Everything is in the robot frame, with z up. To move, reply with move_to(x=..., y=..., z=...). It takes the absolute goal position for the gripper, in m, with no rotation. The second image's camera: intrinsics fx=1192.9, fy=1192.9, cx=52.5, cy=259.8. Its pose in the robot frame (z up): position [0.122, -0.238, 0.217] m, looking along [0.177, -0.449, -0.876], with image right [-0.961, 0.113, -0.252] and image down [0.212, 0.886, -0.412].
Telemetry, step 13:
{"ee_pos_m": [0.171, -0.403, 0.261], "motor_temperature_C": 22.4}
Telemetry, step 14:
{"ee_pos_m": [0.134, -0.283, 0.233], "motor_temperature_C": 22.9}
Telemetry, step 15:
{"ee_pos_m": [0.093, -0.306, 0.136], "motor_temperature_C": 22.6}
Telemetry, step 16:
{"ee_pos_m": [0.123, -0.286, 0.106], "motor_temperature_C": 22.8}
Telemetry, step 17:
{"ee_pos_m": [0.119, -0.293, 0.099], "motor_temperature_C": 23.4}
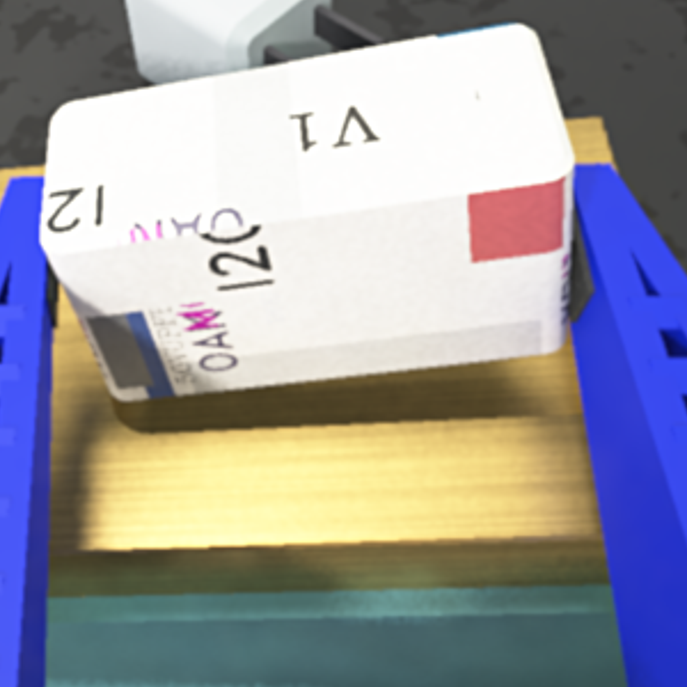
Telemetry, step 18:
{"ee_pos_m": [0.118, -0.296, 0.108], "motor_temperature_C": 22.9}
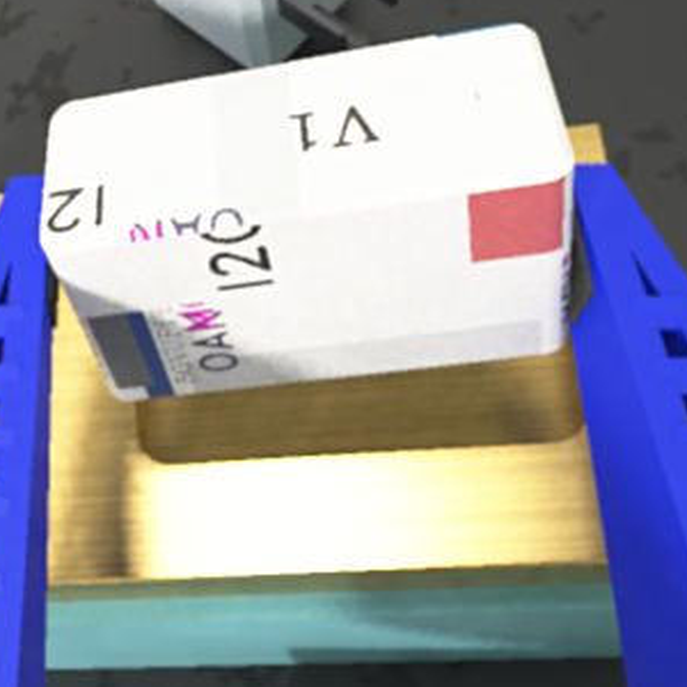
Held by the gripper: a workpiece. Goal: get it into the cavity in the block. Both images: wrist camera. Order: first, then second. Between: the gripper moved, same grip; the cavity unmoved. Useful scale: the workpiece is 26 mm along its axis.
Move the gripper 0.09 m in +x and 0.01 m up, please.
move_to(x=0.208, y=-0.296, z=0.118)
